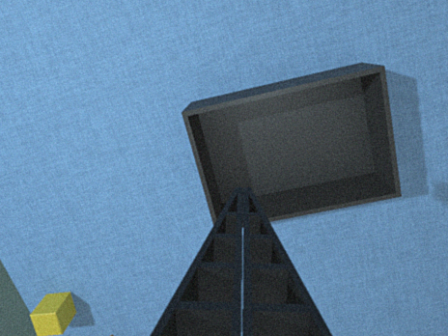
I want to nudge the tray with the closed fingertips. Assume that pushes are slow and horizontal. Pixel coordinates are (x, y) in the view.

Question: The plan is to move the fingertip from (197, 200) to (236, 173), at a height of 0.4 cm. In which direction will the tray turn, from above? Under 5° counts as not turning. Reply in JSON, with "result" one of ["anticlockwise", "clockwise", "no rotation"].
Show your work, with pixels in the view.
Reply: In the view, it goes mostly right.
The center of mass is at (288, 143). Projected to the push's height, it's at (286, 139).
The push's line passes through the center of mass.
Pushing right, through the center of mass, slides it with almost no turn.
Answer: {"result": "no rotation"}
